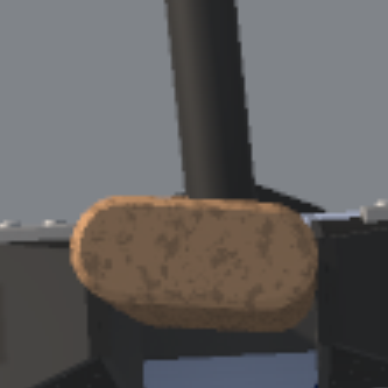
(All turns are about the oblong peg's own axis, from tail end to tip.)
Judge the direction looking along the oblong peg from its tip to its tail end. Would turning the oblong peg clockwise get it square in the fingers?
no
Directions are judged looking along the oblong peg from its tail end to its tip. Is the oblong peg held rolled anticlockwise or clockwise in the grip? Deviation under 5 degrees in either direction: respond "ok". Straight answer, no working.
anticlockwise
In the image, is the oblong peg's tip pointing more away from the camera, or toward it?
toward
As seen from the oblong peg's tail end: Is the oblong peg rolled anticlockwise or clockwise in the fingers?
anticlockwise
